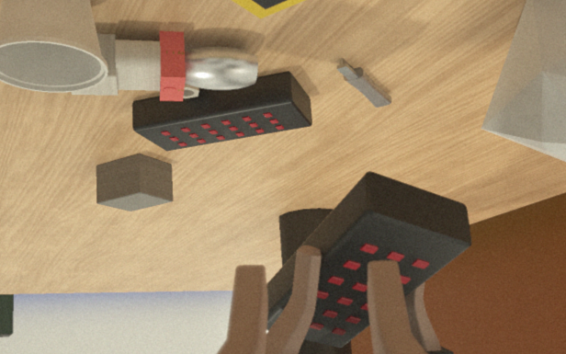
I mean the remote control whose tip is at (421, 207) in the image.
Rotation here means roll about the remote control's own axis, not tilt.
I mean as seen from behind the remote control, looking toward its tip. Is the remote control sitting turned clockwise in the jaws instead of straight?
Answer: no
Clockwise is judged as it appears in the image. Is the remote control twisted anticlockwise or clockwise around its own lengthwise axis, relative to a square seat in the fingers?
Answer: clockwise
